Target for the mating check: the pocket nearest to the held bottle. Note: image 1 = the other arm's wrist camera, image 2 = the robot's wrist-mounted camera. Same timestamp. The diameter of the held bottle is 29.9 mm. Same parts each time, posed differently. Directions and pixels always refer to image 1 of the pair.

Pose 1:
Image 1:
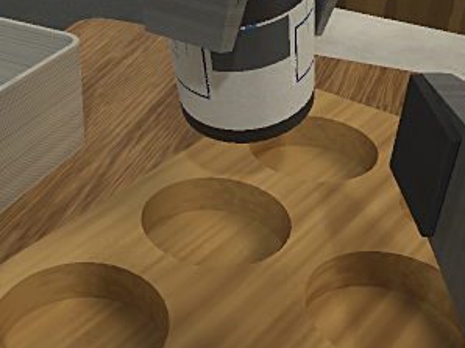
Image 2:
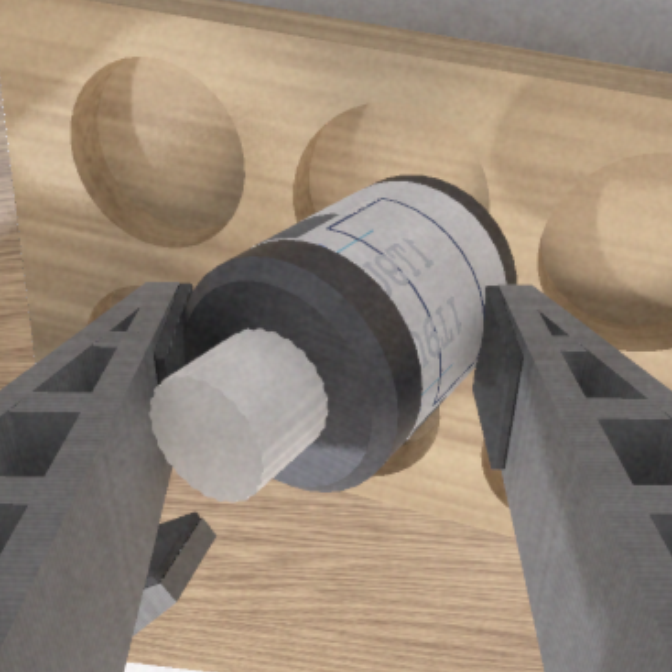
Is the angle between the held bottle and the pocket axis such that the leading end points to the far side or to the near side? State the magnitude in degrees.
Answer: far side, 14 deg

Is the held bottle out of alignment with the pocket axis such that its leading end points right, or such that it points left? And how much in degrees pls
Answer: right, 8 deg

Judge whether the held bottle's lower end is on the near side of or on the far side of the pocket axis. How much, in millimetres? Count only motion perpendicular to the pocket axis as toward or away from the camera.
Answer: far side, 10 mm

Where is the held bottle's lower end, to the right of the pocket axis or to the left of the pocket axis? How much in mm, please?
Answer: right, 5 mm

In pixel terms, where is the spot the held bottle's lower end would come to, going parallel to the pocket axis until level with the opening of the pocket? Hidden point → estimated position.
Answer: (238, 196)

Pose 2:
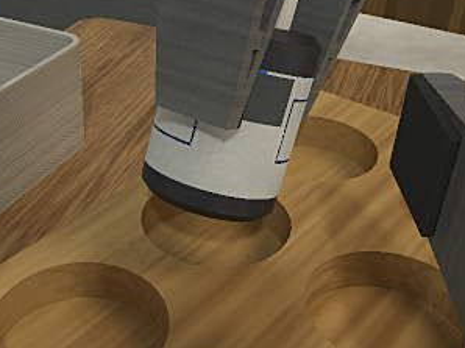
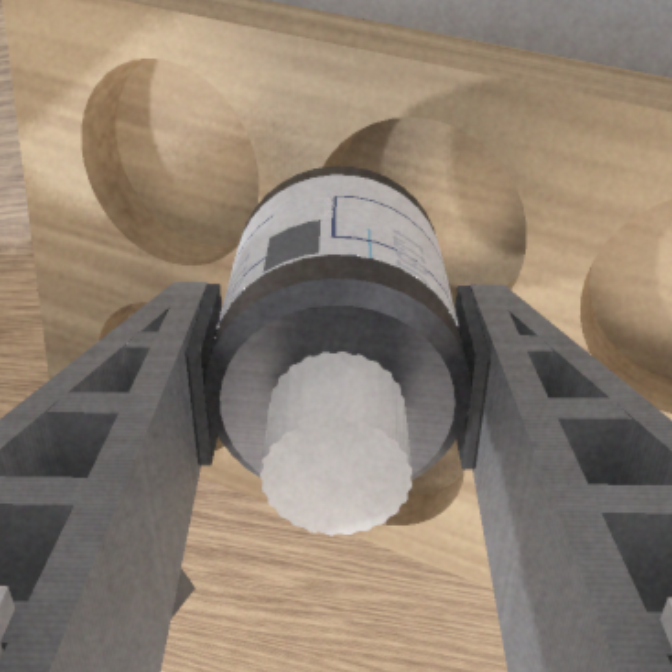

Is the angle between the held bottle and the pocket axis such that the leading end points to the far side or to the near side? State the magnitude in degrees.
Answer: near side, 19 deg

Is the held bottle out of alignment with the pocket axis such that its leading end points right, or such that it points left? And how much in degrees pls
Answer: left, 11 deg

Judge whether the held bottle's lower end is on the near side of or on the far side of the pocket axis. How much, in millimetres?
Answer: near side, 8 mm

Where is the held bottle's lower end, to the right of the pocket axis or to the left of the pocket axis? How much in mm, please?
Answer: left, 3 mm

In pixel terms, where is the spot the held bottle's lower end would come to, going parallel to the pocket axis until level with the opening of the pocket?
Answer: (202, 237)

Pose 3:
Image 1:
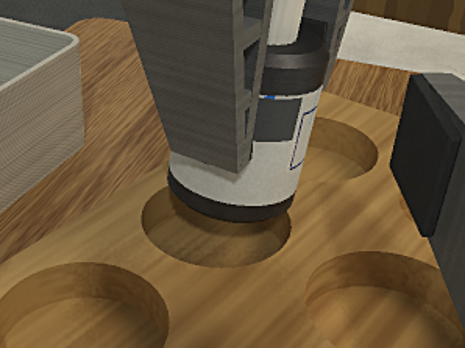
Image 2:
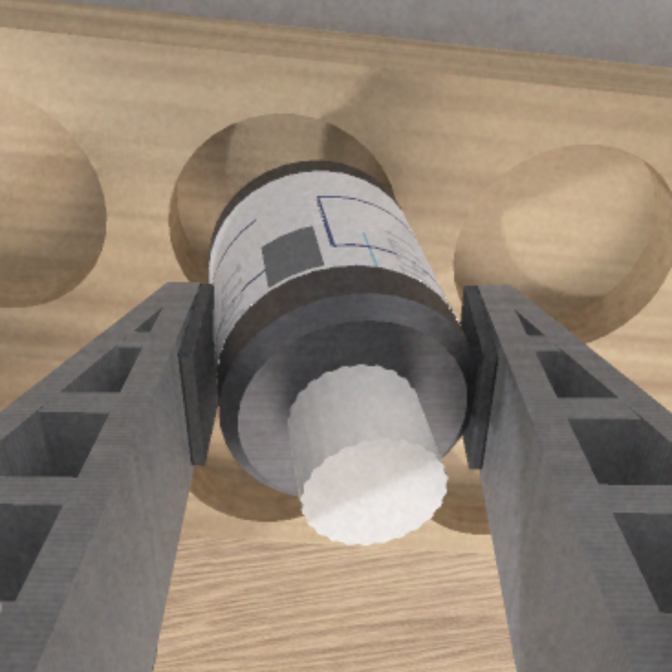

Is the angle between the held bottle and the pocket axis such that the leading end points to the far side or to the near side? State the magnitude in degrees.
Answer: near side, 5 deg

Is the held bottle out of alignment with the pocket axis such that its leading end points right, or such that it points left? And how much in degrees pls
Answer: left, 6 deg

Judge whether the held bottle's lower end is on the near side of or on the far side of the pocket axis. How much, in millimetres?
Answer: far side, 3 mm

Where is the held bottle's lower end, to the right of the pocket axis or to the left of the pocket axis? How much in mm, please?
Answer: right, 3 mm

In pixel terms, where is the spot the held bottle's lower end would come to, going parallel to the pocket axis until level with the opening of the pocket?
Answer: (227, 212)

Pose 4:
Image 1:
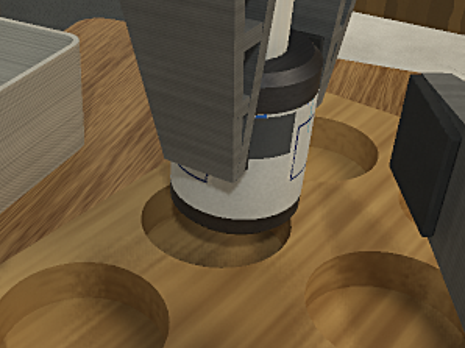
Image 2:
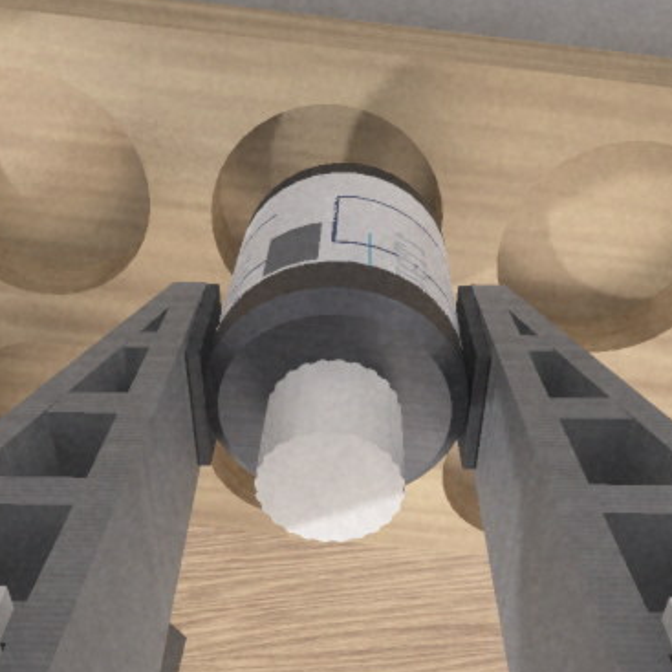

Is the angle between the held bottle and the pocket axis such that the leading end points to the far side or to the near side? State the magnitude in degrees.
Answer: far side, 2 deg

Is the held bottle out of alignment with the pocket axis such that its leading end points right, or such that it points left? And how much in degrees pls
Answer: left, 1 deg

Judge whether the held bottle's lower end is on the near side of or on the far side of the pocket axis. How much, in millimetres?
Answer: far side, 1 mm

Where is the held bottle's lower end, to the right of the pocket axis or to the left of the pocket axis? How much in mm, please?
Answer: right, 4 mm

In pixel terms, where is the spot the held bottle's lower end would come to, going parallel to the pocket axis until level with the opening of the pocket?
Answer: (231, 217)
